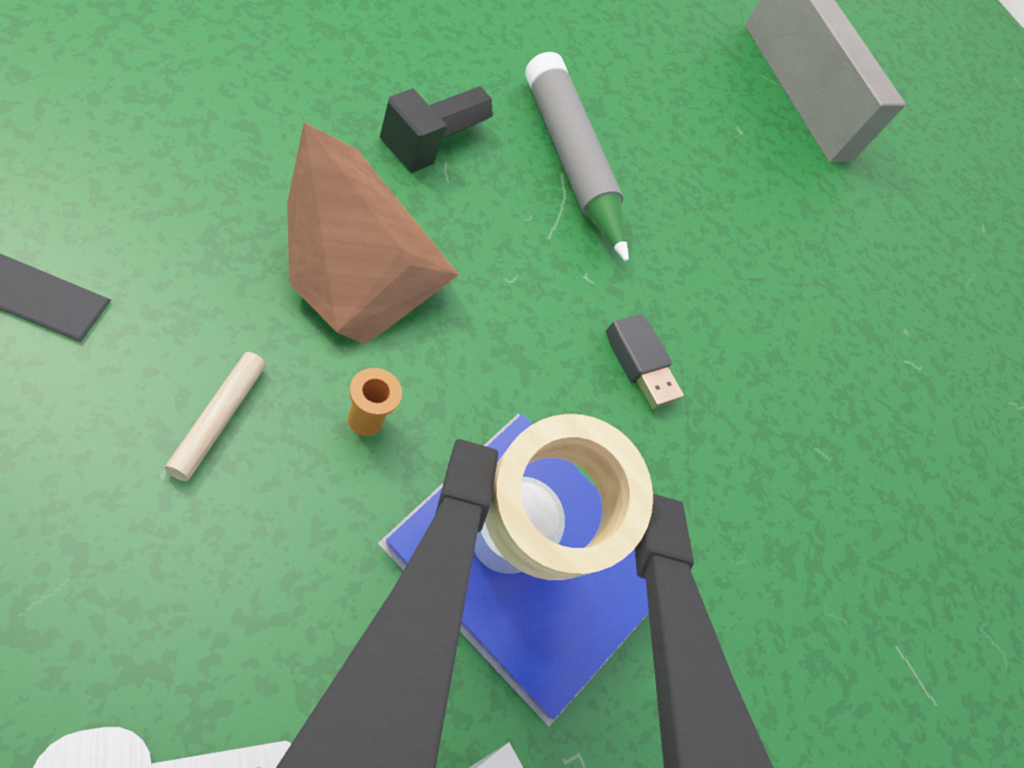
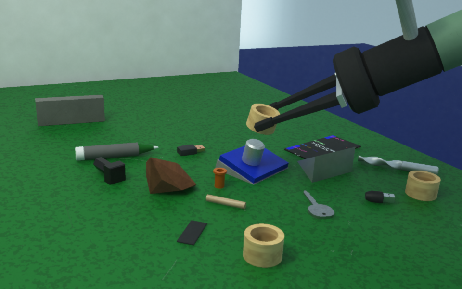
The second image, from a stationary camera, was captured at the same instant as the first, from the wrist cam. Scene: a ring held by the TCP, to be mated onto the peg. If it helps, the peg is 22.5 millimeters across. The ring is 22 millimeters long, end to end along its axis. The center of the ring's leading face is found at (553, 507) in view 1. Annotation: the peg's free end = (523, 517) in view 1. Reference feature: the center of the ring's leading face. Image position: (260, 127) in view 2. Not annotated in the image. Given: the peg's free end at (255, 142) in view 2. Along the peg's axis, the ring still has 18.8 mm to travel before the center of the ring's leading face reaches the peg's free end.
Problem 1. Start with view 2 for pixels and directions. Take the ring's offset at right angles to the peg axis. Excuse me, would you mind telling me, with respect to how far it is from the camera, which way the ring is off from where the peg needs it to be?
Too far from the camera
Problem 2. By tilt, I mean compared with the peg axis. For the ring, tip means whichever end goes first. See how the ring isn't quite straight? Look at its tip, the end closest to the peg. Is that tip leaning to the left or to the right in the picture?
Left
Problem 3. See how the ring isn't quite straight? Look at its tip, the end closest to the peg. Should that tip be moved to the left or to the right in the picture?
Right
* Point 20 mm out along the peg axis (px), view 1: (538, 501)
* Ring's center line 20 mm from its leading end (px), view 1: (573, 493)
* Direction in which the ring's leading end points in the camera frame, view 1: [-0.17, 0.29, 0.94]
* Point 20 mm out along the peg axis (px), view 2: (260, 127)
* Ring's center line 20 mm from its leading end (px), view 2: (265, 112)
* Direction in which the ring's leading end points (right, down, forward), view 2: [-0.26, 0.84, 0.47]
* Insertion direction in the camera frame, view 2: [-0.21, 0.85, 0.48]
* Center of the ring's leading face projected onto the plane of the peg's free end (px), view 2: (256, 141)
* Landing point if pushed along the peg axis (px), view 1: (538, 521)
